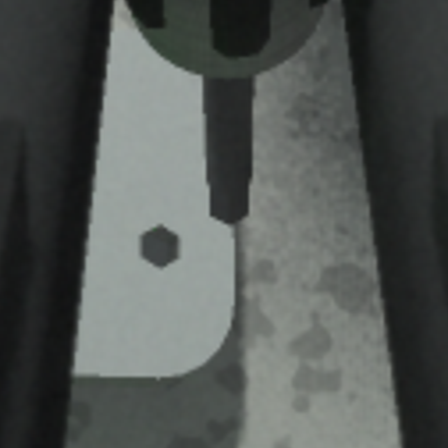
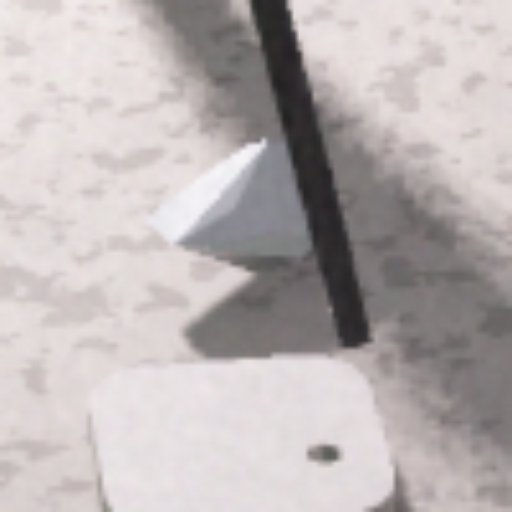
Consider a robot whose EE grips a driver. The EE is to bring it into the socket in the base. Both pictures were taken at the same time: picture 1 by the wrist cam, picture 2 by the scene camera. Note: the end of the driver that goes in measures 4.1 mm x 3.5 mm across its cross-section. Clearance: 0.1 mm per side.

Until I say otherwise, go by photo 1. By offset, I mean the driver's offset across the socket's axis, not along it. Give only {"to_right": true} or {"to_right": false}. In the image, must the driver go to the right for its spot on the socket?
{"to_right": false}
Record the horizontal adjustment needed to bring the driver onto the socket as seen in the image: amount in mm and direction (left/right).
3.8 mm left
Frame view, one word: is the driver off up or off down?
up
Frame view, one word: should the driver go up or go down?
down
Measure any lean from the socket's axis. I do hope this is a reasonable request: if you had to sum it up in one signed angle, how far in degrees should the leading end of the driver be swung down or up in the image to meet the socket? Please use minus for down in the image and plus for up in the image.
+3°
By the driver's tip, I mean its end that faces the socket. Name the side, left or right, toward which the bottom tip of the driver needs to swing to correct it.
left
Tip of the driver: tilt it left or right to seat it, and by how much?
Left by 13°
